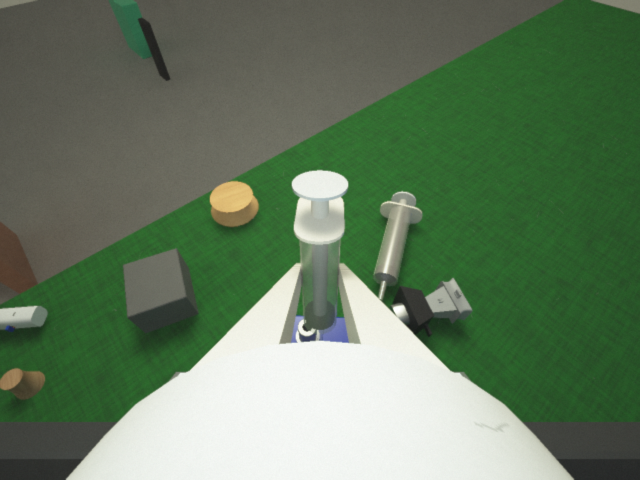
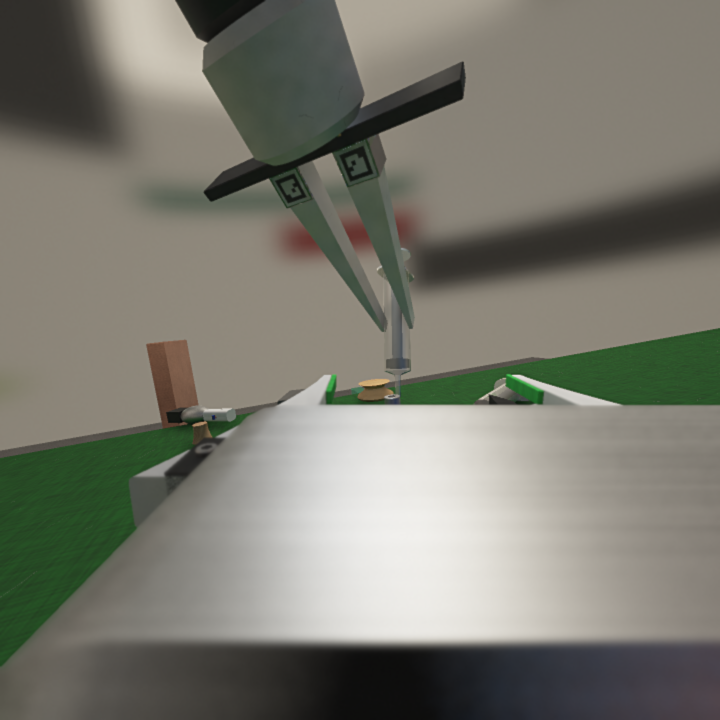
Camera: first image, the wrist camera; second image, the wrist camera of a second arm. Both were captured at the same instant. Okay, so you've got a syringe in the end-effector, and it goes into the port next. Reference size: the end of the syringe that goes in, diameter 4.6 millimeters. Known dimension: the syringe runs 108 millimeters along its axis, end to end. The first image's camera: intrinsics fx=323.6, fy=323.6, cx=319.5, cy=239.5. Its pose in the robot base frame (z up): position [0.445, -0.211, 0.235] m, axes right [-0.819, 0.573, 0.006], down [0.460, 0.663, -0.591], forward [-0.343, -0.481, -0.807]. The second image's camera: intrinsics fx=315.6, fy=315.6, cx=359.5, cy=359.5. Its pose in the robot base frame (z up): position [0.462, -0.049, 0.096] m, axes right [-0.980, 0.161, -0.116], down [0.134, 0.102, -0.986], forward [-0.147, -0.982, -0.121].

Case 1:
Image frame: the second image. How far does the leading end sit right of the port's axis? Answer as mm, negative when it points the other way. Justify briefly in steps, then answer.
Leading end at (398, 397), port at (391, 396)
Gap along the axis ≈ 1.7 mm
Pushed straight in, it lands at (398, 399)
Its miss has a component of 6.2 px right
Scale that way ≈ 1.36 px/mm
Offset = 6.2 / 1.36 = 4.6 mm
Answer: +4.6

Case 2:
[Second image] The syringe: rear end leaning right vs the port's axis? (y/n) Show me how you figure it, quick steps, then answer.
Leading end at (398, 397)
50 mm back along its center line: (396, 329)
If it were straight, that would be at (391, 327)
The difference has a component of 6.1 px right
At about 1.4 px/mm, that's 6.1 / 1.4 = 4.4 mm
Its rear end leans asin(4.4 / 50) = 5° that way, so its leading end points left
Answer: yes

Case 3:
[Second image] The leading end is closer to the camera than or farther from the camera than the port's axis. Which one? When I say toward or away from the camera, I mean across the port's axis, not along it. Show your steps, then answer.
The second image: leading end at (398, 397), port at (391, 396)
The first image: leading end at (320, 339), port at (307, 326)
Let g be the gap along the axis, d the offset away from the second image's camera, and s the offset to the right in the second image
s ≈ 4.5 mm
In the second image it looks -1.0 mm out along the axis: 0.97 g + 0.24 d = -1.0
In the first image it looks -8.0 mm out along the axis: 0.36 g + 0.9 d + 0.25 s = -8.0
Solving: g = 1.6 mm, d = -10.8 mm
Answer: closer

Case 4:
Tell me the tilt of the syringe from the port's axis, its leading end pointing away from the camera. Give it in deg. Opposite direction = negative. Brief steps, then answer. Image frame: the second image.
If it were straight, the syringe would be seen about 76° from end-on
It's seen about 90° from end-on
Its rear end leans 90 - 76 = 14° farther from the camera, so its leading end points closer to the camera
Answer: -14
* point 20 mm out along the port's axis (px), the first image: (306, 314)
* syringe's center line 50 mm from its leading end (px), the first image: (320, 282)
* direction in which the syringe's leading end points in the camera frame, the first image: [0.00, 0.78, 0.62]
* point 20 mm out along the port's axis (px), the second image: (389, 370)
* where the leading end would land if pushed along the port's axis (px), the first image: (319, 340)

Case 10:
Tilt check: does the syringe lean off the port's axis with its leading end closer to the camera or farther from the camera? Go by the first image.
closer

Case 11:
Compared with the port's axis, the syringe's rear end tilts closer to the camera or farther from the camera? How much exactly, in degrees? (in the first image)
farther, 15°
